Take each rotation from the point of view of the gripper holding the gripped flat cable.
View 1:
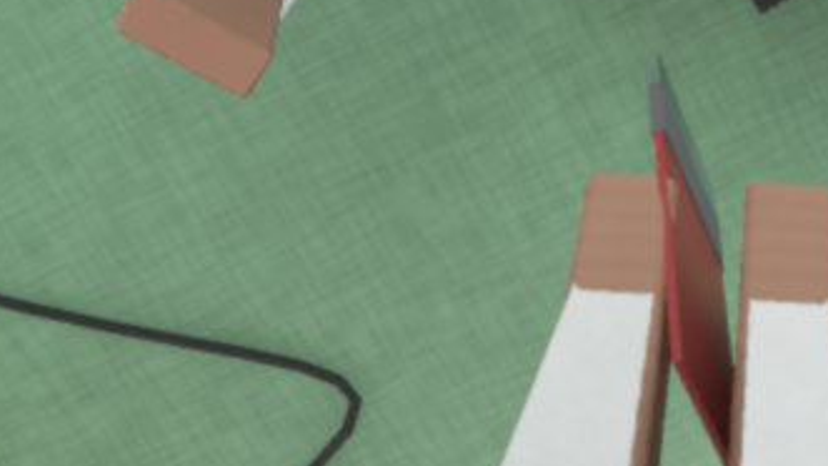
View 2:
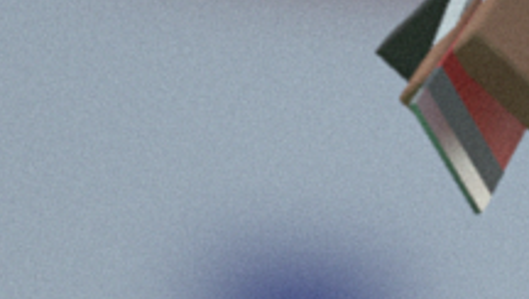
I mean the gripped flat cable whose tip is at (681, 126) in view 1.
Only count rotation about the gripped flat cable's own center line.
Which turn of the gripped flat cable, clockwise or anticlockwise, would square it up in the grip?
clockwise
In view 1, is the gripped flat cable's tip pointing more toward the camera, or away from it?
away
